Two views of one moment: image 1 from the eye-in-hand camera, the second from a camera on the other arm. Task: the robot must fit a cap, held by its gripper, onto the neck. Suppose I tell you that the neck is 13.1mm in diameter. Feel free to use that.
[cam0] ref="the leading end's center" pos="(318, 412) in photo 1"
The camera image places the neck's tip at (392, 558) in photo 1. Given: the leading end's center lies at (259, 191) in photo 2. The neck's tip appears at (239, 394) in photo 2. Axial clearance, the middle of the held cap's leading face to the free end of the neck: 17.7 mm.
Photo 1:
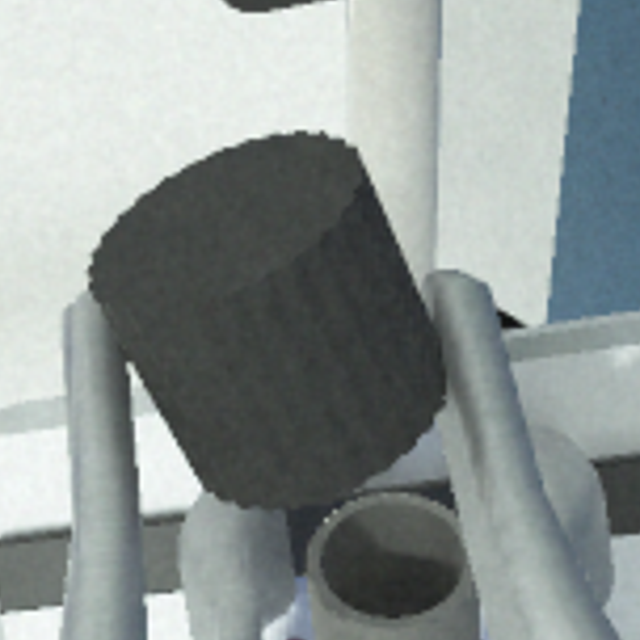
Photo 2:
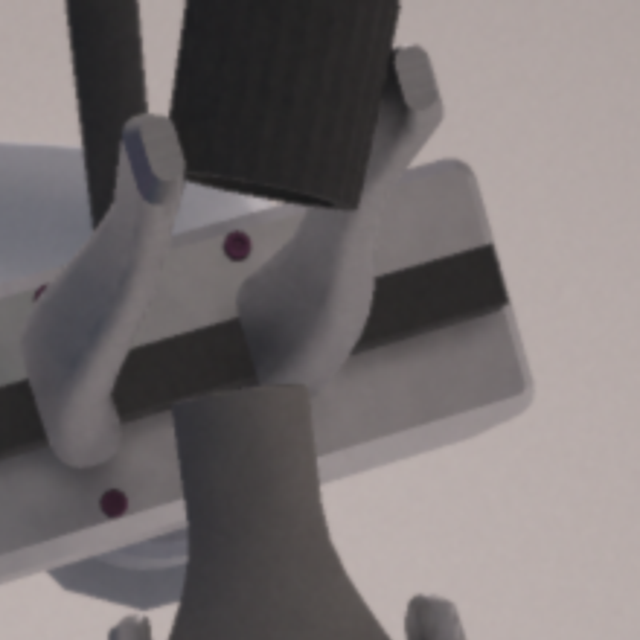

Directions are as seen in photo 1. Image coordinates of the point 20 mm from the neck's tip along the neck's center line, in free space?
(382, 377)
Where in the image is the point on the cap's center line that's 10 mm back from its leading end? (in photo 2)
(281, 68)
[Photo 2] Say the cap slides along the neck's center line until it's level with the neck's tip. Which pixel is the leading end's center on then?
(283, 388)
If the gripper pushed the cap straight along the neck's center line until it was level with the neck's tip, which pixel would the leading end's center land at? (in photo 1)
(334, 569)
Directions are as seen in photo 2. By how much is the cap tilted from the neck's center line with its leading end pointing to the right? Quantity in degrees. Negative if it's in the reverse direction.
-18
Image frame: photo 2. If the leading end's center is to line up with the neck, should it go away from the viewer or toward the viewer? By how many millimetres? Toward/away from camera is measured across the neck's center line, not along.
1.1 mm toward
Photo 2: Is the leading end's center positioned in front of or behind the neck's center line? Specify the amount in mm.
1.1 mm behind
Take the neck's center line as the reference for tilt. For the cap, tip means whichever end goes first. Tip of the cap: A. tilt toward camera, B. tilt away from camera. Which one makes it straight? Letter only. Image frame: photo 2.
A
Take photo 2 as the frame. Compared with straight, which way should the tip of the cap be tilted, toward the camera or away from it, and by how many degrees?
Toward the camera, 9°
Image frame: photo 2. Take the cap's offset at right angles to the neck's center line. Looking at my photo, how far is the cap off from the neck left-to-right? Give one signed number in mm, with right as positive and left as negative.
+4.3 mm
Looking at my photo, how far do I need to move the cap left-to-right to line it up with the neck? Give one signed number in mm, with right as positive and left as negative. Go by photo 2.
-4.3 mm
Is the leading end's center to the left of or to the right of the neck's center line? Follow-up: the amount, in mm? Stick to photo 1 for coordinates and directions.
4.4 mm left
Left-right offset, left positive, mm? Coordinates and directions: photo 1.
4.4 mm
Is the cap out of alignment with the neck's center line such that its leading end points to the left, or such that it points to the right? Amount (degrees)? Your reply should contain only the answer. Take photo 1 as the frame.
17 degrees right
